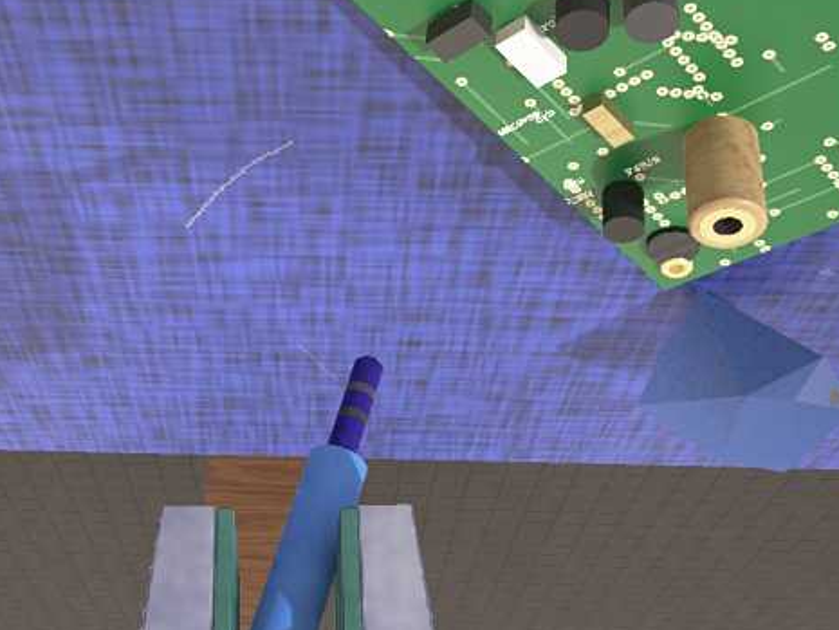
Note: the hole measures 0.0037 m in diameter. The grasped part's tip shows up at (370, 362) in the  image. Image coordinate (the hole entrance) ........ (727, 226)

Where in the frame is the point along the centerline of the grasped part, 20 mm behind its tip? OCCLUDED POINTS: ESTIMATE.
(323, 508)
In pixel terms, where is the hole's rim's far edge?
(725, 235)
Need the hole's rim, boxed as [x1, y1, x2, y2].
[712, 216, 743, 235]
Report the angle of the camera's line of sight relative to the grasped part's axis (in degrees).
55.8
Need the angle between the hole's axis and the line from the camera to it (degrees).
49.7
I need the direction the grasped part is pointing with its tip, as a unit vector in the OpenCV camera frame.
[0.29, -0.76, 0.58]
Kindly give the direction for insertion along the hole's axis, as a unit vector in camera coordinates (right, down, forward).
[0.14, -0.80, 0.58]
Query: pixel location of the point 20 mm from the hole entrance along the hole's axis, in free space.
(739, 355)
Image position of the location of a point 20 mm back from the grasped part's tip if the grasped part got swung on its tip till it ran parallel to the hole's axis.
(351, 515)
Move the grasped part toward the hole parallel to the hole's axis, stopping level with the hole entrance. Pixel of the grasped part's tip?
(390, 190)
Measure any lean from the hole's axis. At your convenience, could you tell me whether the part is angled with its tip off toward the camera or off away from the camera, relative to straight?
Away
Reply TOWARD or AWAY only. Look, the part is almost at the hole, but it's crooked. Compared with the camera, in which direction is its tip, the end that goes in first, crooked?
AWAY
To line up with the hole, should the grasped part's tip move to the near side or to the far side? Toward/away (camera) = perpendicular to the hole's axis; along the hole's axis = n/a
Far side
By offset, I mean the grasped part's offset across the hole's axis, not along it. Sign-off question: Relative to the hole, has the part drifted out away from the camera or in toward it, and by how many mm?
In toward the camera, 7.1 mm
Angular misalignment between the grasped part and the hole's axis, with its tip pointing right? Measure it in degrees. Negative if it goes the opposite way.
8.8
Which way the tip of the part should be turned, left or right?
It should be turned to the left.
